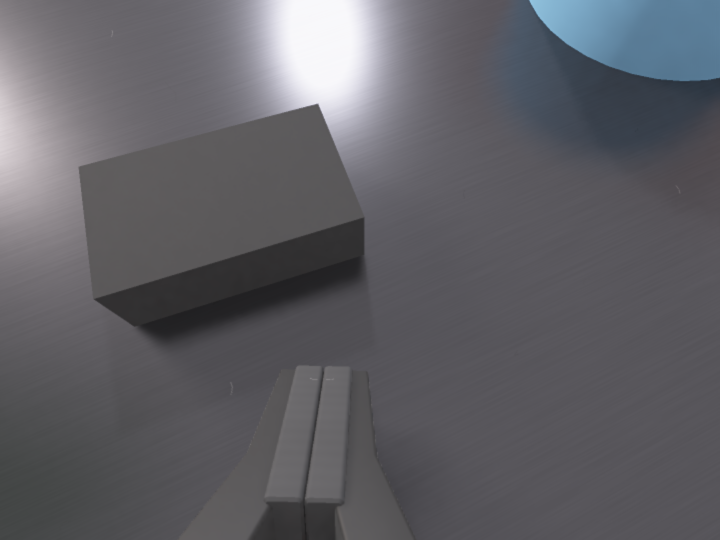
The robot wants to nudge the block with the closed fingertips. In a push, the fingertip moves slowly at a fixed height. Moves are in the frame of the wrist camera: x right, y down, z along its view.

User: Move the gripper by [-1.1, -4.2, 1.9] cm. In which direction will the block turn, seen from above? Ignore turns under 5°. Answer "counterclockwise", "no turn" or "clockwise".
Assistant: counterclockwise

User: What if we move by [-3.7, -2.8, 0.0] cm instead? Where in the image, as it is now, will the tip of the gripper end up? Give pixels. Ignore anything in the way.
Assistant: [175, 280]
